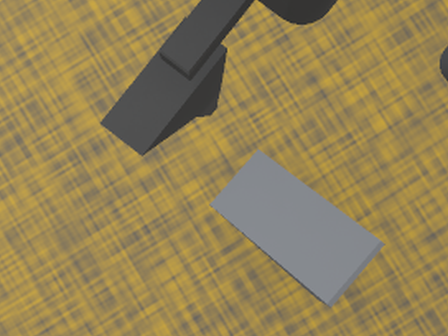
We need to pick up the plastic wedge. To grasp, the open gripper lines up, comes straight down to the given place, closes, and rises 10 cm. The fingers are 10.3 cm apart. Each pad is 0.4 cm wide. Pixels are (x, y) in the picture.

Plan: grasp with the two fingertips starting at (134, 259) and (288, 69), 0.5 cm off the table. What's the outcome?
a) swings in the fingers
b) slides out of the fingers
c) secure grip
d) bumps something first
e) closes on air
e
